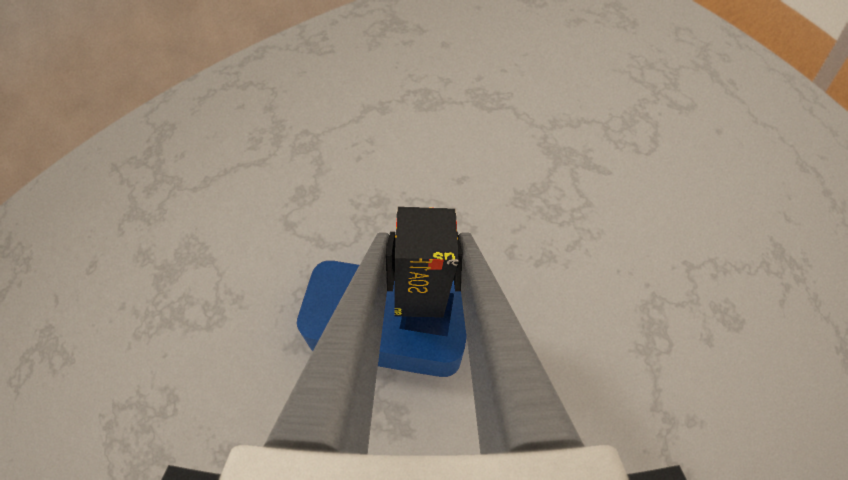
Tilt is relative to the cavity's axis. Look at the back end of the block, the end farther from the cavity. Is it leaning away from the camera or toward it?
Toward it
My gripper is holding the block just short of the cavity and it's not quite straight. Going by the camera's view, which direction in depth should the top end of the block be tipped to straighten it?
Away from the camera
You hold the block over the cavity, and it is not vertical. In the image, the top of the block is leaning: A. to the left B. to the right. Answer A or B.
B
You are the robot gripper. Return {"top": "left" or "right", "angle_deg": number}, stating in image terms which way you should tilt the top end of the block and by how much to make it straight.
{"top": "left", "angle_deg": 3}
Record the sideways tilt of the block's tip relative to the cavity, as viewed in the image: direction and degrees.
Left, 3°
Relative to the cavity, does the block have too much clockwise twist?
No.
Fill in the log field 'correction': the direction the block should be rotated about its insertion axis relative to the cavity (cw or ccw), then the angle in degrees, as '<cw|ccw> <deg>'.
cw 10
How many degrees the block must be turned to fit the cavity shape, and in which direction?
10° clockwise
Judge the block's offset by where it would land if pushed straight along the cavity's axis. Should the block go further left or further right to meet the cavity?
right
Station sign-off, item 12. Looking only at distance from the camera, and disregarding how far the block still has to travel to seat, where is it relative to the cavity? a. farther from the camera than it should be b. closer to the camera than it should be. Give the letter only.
a
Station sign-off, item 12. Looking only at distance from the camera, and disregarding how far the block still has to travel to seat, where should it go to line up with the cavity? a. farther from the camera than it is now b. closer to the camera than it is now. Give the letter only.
b
